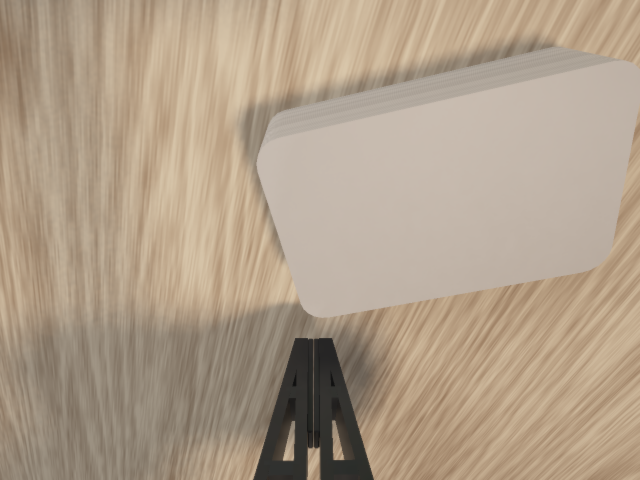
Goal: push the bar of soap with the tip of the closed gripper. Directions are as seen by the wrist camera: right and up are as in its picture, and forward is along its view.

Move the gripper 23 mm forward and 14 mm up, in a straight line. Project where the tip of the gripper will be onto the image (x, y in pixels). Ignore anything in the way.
[313, 296]

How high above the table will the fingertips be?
-12 mm

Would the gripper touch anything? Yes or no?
Yes
